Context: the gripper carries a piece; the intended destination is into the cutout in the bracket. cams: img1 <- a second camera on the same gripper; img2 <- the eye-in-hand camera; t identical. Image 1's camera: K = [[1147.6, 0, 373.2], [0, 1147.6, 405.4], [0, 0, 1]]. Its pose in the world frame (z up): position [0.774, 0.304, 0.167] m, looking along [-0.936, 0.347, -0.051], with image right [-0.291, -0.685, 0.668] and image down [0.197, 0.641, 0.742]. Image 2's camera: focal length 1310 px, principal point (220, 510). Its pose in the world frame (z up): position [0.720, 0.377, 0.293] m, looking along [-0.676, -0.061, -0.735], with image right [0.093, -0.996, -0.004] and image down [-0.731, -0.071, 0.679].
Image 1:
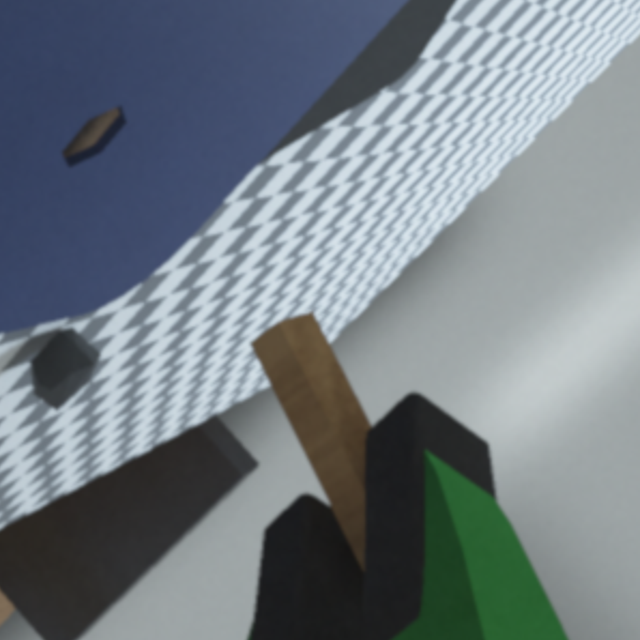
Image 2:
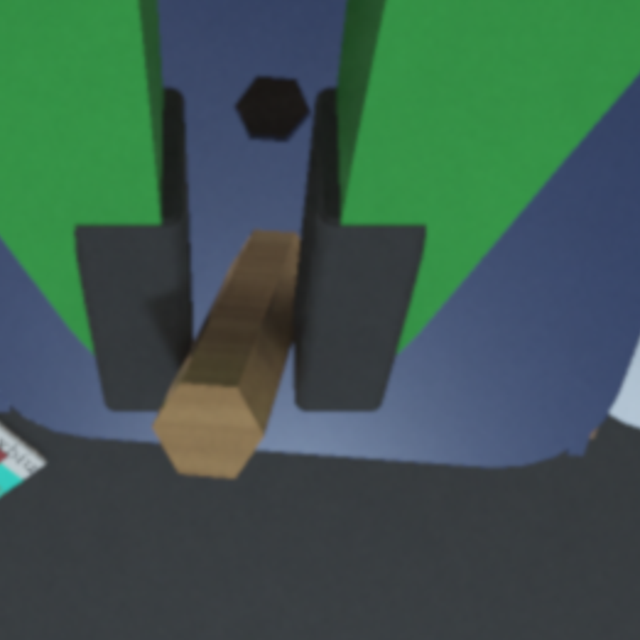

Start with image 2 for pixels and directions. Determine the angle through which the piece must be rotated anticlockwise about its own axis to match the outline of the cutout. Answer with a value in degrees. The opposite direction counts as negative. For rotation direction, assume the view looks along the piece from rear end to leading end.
-5
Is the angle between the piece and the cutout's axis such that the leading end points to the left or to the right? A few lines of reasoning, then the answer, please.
Leading end at (273, 266)
50 mm back along its center line: (213, 417)
If it were straight, that would be at (285, 523)
The difference has a component of 64.6 px to the left
At about 9.71 px/mm, that's 64.6 / 9.71 = 6.7 mm
Its rear end leans asin(6.7 / 50) = 8° that way, so its leading end points to the right
=> right
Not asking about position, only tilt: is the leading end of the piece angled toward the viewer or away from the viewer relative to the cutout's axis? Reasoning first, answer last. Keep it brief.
Leading end at (273, 266)
50 mm back along its center line: (213, 417)
If it were straight, that would be at (285, 523)
The difference has a component of 95.5 px toward the viewer
At about 7.33 px/mm, that's 95.5 / 7.33 = 13.0 mm
Its rear end leans asin(13.0 / 50) = 15° that way, so its leading end points away from the viewer
=> away
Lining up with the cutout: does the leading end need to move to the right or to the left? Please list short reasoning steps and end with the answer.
Leading end at (273, 266), cutout at (272, 109)
Gap along the axis ≈ 36.9 mm
Pushed straight in, it lands at (267, 136)
Its miss has a component of 6.9 px to the left
Scale that way ≈ 6.54 px/mm
Offset = 6.9 / 6.54 = 1.1 mm
=> right
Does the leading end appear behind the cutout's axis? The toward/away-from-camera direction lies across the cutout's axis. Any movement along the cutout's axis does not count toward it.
yes
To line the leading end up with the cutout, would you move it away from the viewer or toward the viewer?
toward
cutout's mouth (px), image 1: (94, 137)
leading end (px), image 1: (283, 332)
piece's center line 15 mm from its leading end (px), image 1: (331, 426)
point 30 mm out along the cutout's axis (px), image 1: (239, 298)
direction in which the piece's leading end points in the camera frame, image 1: [-0.45, -0.87, 0.21]
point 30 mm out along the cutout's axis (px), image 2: (278, 210)
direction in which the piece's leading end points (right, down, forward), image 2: [0.16, -0.46, 0.87]
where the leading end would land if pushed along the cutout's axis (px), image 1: (110, 139)
